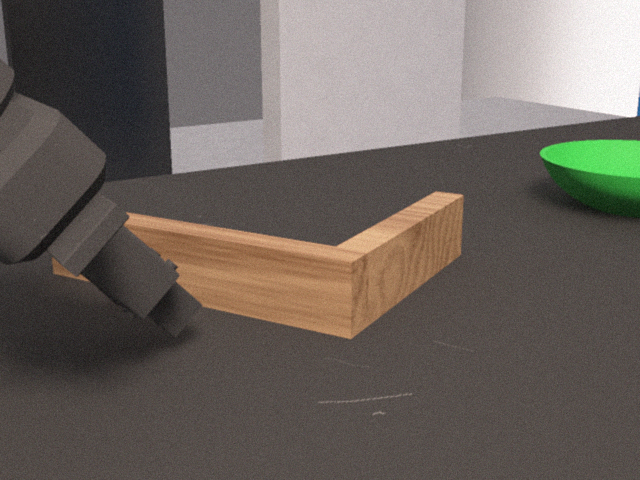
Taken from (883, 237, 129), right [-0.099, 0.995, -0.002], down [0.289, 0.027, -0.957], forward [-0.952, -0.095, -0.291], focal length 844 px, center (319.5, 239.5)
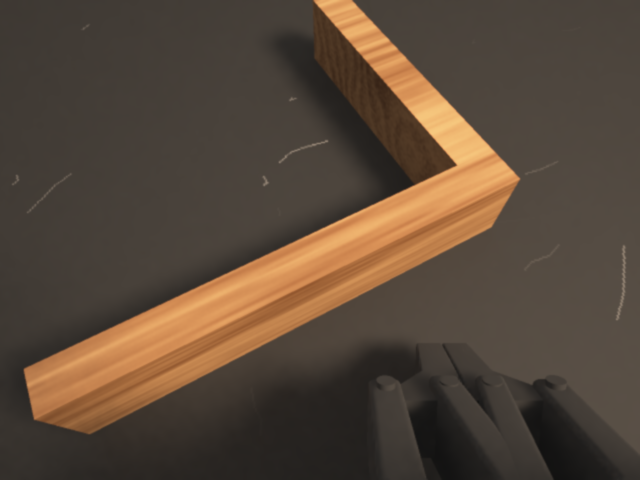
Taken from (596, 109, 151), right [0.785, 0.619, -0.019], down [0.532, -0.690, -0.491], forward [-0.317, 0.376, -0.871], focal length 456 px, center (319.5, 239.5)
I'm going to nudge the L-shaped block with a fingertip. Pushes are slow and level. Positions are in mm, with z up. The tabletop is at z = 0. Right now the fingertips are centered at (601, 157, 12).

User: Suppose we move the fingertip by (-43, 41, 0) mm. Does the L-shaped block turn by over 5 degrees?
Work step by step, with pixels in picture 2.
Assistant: The push goes from (440, 366) to (396, 204).
In picture 2, it goes mostly up.
The center of mass is at (340, 197). Projected to the push's height, it's at (340, 202).
The push's line passes right of the center of mass.
Pushing up, right of the center of mass, turns it counterclockwise.
Answer: Yes.
